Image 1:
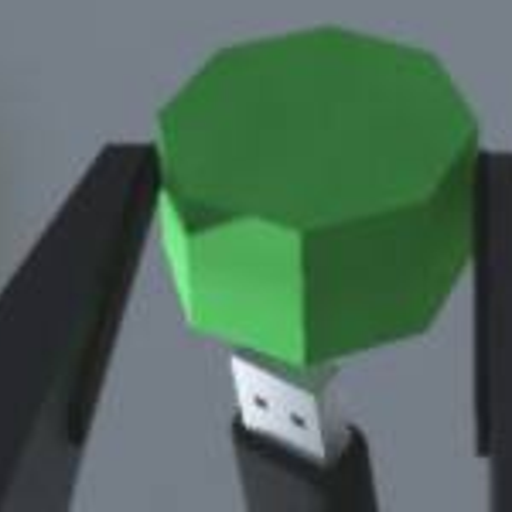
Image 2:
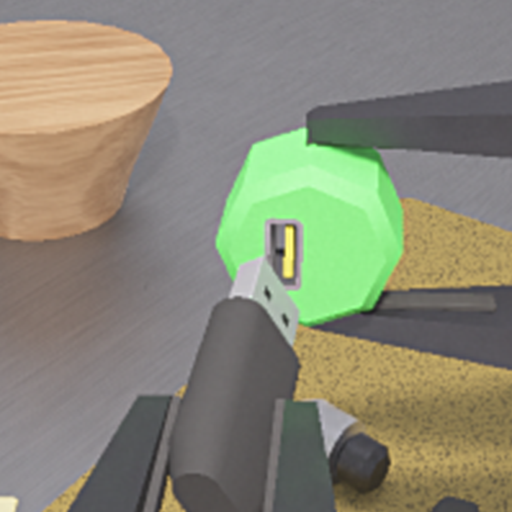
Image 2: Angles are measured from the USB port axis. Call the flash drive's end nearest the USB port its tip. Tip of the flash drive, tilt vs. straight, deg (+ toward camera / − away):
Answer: 6.0°
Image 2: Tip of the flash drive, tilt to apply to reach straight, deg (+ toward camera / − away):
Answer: -6.0°
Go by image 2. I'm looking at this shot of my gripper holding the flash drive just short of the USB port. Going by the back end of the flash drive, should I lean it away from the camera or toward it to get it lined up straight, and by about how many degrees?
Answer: Toward the camera, 6.0°
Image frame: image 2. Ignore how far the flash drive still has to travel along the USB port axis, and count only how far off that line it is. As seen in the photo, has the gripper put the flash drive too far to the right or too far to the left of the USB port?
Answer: It has put it too far to the left.
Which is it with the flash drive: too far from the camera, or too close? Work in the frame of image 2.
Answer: Too close to the camera, 4.7 mm.
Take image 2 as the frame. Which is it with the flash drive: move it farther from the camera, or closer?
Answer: Move it farther from the camera, 4.7 mm.
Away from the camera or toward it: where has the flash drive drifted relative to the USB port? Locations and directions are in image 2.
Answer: Toward it
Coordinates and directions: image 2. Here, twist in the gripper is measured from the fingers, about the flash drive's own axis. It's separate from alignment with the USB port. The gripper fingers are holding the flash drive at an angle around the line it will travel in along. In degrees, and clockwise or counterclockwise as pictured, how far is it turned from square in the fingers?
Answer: 30.8 degrees, counterclockwise
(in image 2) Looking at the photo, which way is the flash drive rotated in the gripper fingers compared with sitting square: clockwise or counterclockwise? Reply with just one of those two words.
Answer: counterclockwise
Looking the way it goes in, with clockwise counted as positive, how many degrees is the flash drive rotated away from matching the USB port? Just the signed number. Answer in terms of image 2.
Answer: -30.3
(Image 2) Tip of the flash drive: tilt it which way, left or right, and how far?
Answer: 3.0° to the left
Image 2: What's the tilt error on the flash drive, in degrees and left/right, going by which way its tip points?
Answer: 3.0° right
